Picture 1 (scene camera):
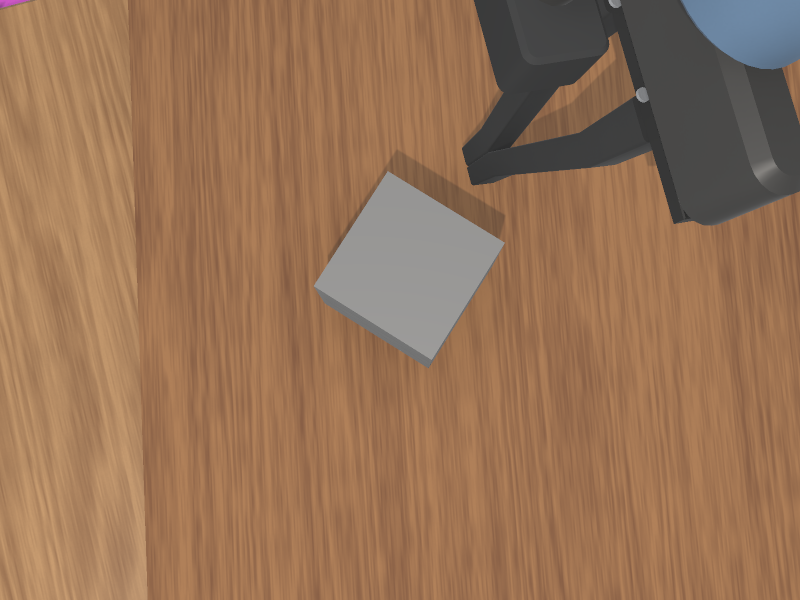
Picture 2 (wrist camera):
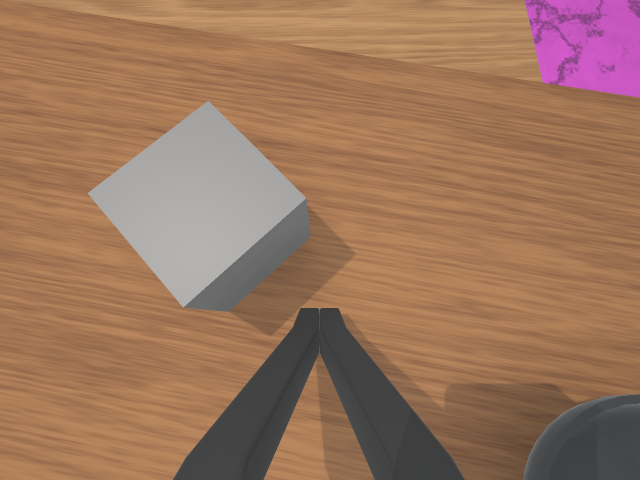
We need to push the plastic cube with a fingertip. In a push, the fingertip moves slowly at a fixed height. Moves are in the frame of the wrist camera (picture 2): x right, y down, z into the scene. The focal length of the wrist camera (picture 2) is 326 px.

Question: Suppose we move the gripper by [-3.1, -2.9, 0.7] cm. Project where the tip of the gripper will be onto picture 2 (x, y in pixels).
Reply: [255, 255]

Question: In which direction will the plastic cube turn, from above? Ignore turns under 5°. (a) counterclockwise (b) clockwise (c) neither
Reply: c

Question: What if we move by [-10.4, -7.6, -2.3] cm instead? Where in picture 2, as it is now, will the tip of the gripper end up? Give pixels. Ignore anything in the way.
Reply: [47, 136]
